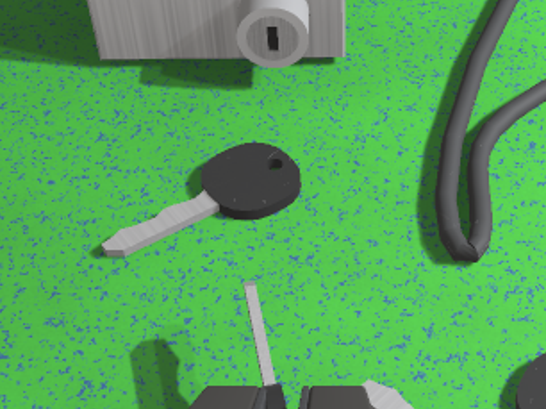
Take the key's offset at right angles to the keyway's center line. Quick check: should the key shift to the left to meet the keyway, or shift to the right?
It should shift to the right.
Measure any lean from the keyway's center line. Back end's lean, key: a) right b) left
a
